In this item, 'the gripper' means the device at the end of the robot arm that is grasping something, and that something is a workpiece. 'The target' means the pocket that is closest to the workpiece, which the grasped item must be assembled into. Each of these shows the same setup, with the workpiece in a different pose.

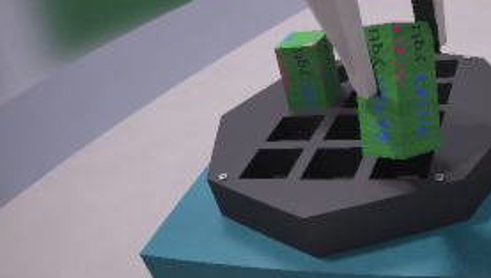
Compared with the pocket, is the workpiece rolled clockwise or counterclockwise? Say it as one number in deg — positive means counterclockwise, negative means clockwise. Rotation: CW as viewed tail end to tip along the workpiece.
-30
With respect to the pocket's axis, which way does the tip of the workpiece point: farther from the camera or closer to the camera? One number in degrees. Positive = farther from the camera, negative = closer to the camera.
-21
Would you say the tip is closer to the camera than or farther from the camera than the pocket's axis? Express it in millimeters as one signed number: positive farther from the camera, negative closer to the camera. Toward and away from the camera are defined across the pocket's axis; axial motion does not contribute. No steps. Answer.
-3.1
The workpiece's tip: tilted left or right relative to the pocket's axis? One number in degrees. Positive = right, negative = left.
-5
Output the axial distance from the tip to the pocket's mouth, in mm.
7.9

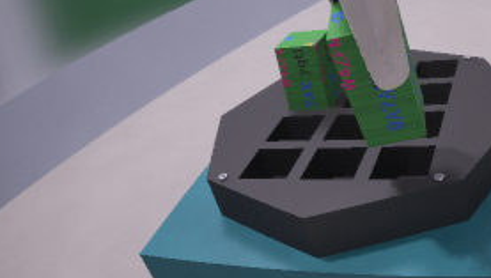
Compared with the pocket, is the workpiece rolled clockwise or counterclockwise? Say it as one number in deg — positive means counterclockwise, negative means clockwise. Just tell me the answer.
11
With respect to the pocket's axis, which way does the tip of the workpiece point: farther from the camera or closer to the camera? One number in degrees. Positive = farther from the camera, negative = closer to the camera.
14
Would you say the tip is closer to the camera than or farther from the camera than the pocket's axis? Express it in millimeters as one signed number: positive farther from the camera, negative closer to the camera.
-2.1
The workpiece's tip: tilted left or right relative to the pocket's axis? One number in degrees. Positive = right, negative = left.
6
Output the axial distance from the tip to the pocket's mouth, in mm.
23.4

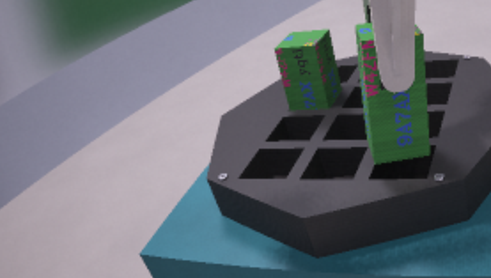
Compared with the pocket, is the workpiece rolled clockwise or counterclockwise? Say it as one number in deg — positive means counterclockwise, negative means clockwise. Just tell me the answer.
23
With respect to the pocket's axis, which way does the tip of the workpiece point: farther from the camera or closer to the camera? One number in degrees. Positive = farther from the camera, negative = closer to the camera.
-2
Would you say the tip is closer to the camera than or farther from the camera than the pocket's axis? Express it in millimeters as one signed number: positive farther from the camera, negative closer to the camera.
5.6
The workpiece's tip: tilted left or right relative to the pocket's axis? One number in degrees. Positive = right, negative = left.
-5
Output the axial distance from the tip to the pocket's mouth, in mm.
5.7

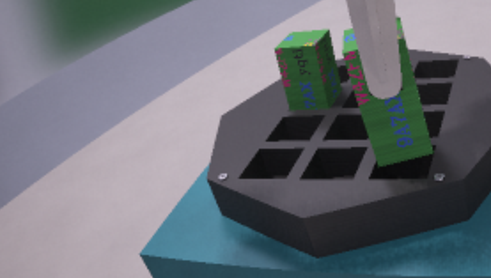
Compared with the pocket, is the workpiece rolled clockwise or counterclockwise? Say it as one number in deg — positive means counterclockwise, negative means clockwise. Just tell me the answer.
16
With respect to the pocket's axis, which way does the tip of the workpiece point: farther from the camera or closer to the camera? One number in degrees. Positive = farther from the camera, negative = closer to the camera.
2
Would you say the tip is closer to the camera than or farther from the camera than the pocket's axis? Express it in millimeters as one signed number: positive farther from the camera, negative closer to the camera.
5.4
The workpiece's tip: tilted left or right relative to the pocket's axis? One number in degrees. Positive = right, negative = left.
5
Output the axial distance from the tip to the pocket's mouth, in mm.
6.2

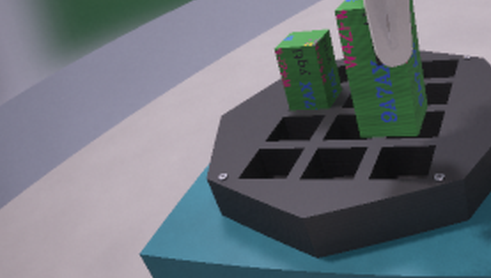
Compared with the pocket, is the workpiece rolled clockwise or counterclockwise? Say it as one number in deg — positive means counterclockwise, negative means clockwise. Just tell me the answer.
0
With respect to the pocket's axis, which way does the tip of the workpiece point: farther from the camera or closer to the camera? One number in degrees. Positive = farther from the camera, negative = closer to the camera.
0
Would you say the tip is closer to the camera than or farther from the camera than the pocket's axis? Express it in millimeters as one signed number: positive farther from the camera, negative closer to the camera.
0.1
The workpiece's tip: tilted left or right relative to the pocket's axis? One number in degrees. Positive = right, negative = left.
0
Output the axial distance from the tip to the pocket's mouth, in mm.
22.4

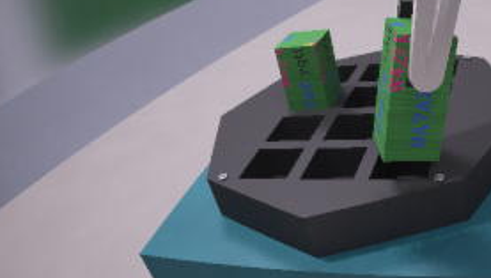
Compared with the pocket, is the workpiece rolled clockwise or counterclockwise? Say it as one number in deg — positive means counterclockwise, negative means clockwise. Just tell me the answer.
24
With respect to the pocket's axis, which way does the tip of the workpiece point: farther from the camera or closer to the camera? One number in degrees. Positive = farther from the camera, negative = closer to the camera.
-3
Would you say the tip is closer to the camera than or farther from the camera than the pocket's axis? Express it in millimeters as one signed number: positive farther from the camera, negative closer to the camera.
0.8
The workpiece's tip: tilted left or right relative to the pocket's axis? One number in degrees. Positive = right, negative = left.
-15
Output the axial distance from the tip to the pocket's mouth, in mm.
7.4

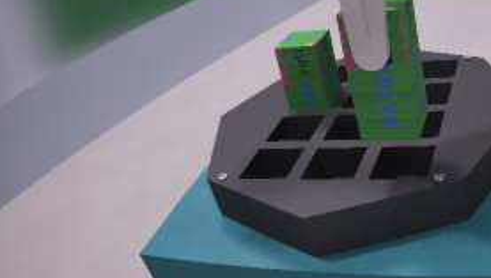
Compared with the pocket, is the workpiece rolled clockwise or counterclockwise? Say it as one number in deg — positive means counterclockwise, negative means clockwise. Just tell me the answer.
0
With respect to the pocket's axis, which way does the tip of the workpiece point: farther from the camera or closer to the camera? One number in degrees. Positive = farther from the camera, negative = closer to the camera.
0
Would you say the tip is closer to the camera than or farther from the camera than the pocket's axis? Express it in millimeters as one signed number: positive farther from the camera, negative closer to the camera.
0.0
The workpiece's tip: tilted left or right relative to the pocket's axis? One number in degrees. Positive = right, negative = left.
0
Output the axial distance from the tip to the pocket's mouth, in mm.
20.4
